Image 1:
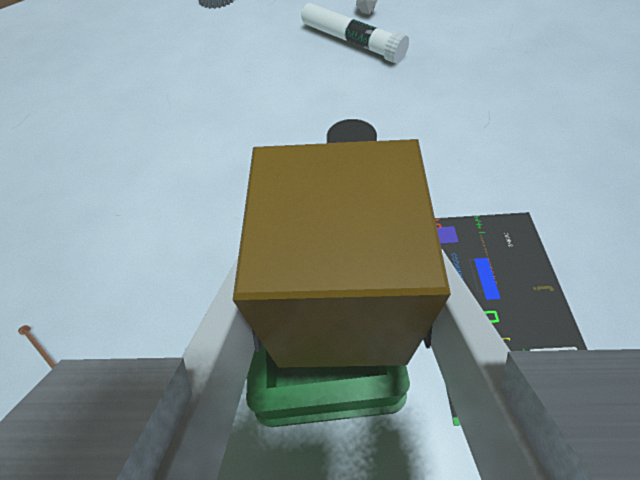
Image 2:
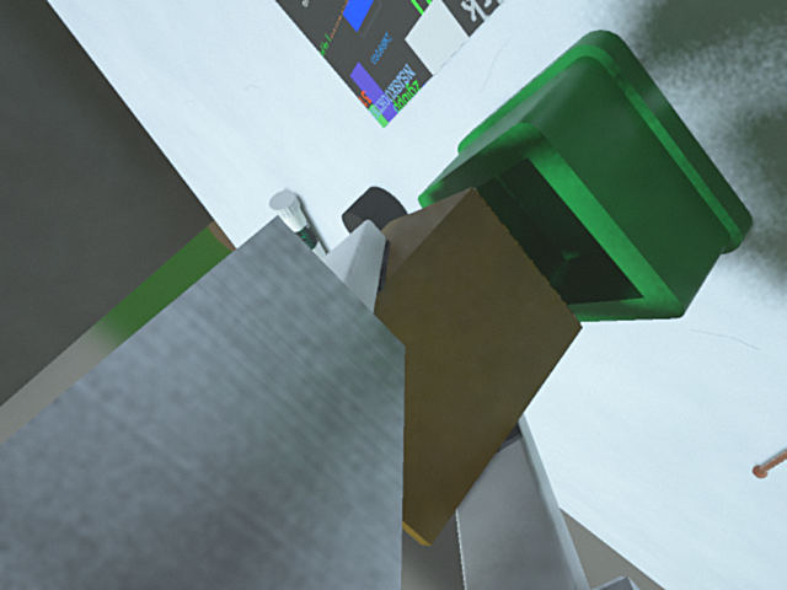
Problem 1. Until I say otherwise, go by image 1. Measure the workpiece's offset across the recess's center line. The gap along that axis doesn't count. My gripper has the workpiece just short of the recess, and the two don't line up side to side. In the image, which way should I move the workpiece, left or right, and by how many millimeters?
Left, 6.5 mm

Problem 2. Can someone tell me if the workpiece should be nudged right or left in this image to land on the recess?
It should be nudged left.

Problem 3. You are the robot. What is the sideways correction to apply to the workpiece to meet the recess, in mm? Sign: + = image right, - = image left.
-6.5 mm

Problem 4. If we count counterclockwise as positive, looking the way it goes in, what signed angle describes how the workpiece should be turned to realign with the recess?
5°

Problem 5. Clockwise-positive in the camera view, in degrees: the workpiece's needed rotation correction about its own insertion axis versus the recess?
-5°
